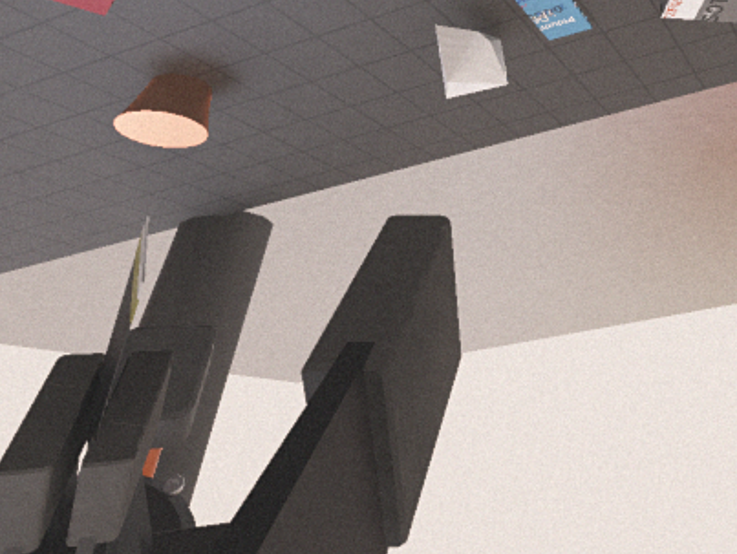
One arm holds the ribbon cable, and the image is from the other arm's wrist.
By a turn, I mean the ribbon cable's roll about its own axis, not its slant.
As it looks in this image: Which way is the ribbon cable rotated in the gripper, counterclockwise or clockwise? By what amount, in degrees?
Counterclockwise, 16°
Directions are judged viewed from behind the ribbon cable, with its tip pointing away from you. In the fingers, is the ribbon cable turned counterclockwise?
No
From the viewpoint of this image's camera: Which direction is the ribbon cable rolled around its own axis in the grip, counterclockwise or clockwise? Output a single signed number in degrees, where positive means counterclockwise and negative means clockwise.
16
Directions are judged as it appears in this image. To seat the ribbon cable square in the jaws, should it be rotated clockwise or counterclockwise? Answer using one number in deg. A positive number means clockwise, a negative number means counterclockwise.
16
